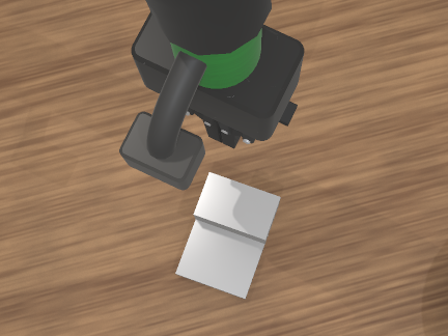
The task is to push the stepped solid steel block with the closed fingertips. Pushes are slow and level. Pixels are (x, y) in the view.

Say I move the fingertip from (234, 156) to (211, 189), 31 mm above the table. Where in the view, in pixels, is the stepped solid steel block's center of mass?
(232, 223)

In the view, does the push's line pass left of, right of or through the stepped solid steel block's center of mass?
Left of it

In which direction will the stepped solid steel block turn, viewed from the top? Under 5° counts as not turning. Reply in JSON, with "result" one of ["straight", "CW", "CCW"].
{"result": "CCW"}
